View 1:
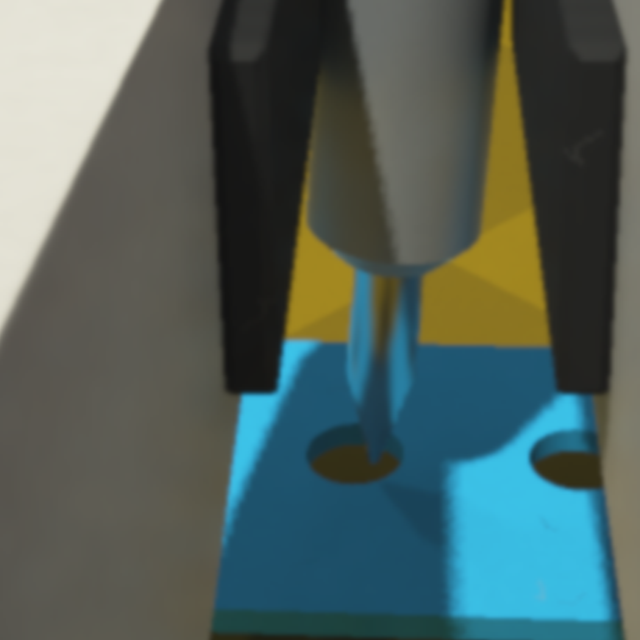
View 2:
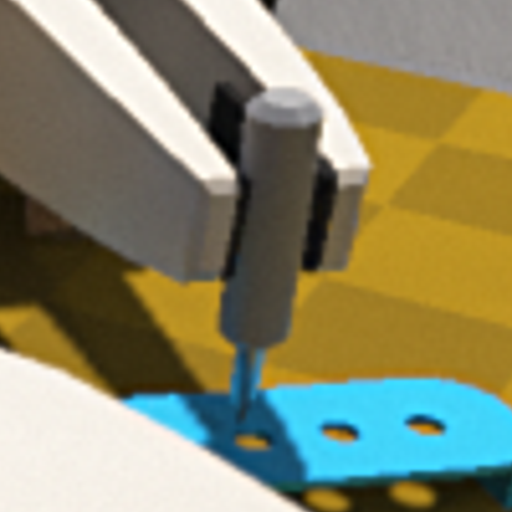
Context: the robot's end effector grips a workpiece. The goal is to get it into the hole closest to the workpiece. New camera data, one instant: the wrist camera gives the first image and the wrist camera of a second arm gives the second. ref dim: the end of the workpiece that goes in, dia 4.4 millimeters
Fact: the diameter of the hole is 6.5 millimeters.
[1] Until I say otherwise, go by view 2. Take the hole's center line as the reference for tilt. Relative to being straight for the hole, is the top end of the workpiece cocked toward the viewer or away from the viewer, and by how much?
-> Toward the viewer, 4°
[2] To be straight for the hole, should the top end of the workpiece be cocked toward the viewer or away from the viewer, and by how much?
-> Away from the viewer, 4°
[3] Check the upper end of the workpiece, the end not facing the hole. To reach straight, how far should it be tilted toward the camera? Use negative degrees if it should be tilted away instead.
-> -4°
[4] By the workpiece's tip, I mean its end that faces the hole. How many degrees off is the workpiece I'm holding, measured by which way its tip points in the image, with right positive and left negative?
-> 3°
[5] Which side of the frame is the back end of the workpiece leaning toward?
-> Left
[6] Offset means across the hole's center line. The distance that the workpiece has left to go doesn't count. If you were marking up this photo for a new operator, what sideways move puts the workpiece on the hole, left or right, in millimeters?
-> Right, 2.5 mm
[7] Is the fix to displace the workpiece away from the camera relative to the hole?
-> No
